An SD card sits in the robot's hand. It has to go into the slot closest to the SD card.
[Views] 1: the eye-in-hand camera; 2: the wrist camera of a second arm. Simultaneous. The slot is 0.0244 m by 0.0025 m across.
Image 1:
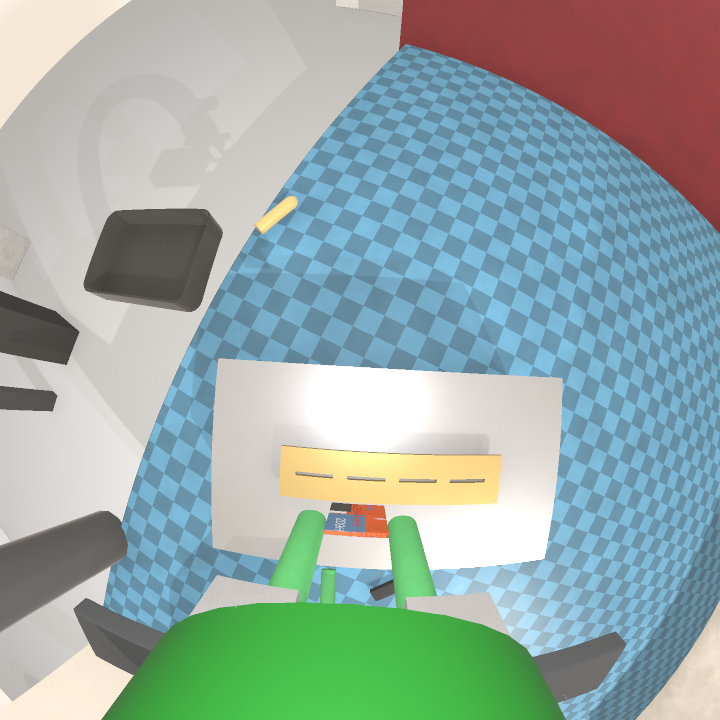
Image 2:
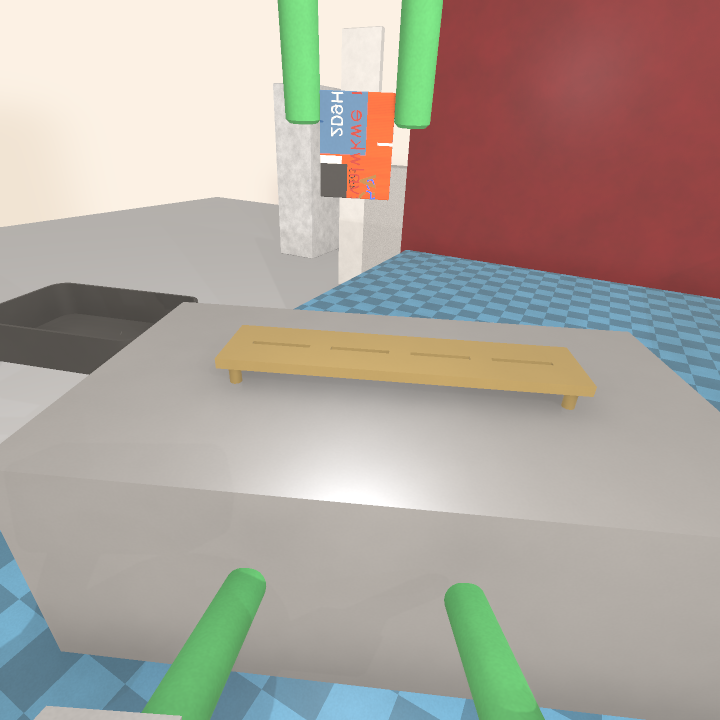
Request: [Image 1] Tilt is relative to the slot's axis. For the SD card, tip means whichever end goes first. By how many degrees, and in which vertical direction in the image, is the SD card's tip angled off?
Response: 2° up
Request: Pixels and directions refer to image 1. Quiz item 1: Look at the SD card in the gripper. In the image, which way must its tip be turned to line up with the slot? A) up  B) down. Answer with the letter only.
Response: B
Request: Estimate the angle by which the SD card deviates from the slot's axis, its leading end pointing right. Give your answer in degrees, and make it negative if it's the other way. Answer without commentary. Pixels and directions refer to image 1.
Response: 0
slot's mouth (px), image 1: [366, 478]
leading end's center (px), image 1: [357, 506]
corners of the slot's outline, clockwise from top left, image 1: [347, 475], [385, 478], [385, 481], [346, 479]
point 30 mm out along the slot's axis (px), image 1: [366, 490]
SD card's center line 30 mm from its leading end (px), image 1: [356, 532]
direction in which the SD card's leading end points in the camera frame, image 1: [0.01, 0.09, 1.00]
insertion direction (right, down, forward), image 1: [0.01, 0.13, 0.99]
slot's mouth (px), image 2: [359, 350]
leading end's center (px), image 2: [354, 198]
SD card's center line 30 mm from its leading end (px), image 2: [357, 98]
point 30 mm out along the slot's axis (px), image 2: [362, 280]
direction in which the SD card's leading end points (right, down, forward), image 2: [-0.04, 0.86, 0.51]
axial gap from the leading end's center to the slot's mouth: 59.6 mm
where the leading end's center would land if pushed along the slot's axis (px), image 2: [350, 349]
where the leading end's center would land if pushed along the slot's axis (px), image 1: [359, 478]
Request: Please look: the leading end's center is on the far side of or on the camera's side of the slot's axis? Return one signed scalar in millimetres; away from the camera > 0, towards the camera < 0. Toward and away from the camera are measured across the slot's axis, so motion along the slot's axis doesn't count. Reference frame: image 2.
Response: +0.4
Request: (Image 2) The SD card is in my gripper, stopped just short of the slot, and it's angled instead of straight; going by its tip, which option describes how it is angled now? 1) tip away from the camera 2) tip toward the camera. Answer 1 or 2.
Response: 1
